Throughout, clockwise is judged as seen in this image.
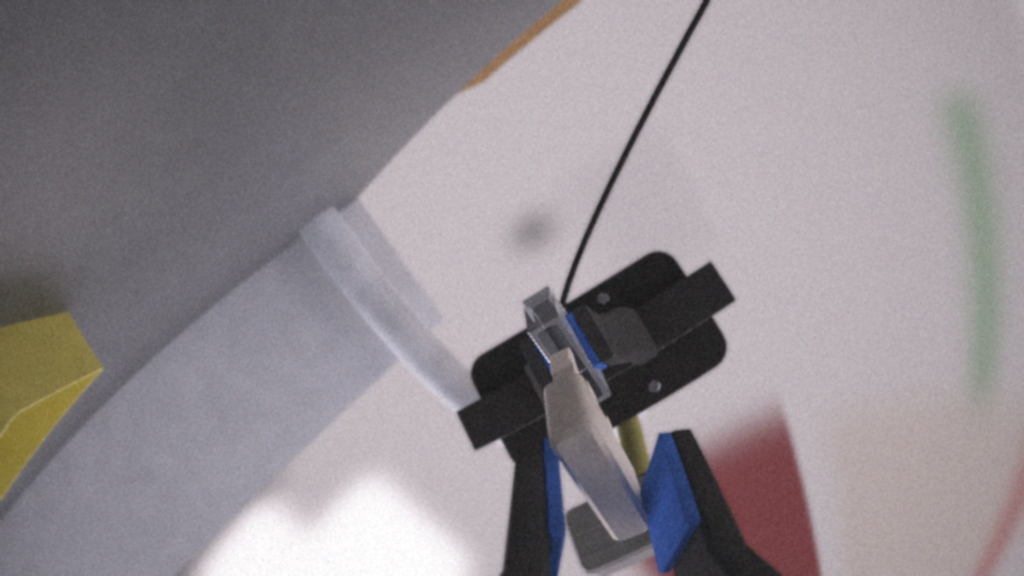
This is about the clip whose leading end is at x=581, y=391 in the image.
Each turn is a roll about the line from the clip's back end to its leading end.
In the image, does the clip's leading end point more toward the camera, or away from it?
away
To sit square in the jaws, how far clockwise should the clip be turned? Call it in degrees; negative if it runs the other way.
29
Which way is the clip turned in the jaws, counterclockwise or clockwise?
counterclockwise
